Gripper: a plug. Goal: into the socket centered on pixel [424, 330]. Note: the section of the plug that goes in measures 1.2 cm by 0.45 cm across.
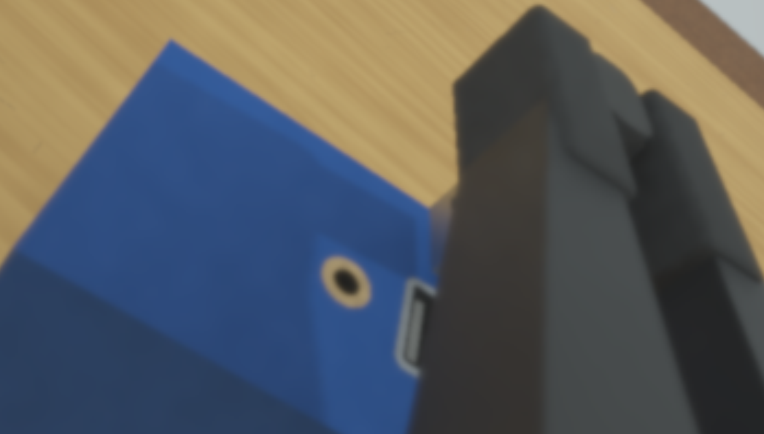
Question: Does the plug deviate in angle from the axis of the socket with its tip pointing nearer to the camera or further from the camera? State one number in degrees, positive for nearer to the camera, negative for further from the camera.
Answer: 1
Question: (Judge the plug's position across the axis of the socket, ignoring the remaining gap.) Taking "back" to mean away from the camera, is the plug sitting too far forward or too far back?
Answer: too far back
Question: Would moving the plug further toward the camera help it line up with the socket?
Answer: Yes
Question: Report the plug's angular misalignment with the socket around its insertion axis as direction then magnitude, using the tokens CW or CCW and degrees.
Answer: CCW 8
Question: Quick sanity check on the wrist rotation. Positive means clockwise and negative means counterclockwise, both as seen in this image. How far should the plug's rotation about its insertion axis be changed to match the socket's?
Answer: 8°
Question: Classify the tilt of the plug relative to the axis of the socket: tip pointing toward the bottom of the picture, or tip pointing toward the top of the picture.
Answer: Up
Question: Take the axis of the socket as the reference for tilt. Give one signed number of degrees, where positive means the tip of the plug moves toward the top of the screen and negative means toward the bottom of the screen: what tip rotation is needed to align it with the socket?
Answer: -2
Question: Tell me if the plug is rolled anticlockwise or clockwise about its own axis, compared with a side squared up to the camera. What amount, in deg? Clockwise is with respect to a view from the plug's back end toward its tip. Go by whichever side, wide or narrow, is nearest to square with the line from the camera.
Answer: Anticlockwise, 35°
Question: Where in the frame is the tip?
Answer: [441, 245]
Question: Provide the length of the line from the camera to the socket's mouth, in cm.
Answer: 11.3 cm
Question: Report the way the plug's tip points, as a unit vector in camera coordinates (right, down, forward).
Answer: [-0.63, 0.64, 0.43]
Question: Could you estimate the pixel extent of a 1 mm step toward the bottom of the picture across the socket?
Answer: 8.2
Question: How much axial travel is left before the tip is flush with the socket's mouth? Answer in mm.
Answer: 2.8 mm
